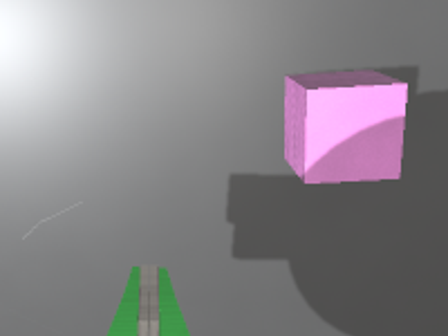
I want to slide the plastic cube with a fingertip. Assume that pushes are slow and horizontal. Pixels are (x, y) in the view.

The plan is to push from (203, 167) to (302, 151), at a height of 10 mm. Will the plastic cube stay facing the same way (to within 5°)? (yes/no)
no
